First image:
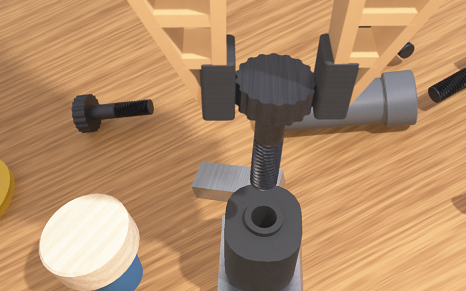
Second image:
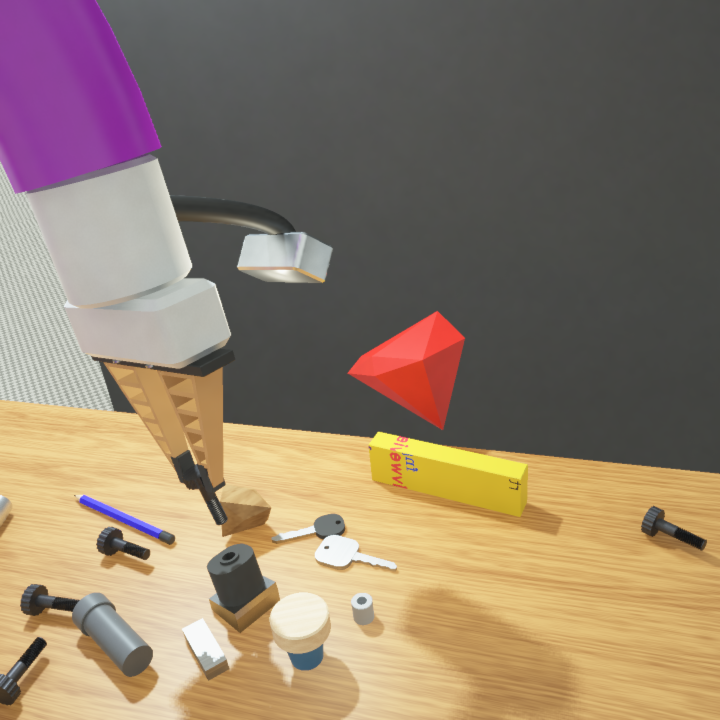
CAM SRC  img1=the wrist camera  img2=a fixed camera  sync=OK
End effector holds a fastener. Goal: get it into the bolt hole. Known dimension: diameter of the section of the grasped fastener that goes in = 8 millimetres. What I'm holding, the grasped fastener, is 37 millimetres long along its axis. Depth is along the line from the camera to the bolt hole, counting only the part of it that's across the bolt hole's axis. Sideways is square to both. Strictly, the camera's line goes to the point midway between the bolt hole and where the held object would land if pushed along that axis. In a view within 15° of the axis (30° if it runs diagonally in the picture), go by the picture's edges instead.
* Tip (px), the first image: x=263, y=181
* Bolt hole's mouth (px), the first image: x=263, y=216
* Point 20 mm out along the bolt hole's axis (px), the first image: x=267, y=180
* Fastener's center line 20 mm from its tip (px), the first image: x=269, y=131
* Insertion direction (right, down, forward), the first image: [-0.01, 0.63, 0.77]
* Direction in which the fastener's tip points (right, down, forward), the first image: [-0.04, 0.69, 0.72]
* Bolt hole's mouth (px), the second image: x=228, y=556
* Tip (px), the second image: x=221, y=521
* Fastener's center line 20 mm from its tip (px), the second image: x=208, y=494
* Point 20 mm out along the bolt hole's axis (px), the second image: x=218, y=529
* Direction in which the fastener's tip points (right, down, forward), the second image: [0.32, 0.87, 0.38]
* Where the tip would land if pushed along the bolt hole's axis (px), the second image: x=234, y=553
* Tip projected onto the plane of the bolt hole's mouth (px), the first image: x=259, y=225
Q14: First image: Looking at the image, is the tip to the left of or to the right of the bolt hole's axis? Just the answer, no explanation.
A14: Left
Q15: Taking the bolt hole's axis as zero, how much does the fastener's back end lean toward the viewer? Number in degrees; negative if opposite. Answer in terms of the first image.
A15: -5
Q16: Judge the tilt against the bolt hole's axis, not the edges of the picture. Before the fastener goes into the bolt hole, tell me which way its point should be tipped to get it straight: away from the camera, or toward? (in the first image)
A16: Away
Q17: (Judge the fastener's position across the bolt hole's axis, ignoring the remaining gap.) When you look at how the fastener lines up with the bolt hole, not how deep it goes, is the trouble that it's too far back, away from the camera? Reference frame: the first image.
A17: No
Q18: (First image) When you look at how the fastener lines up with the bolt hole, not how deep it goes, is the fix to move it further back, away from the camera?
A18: Yes
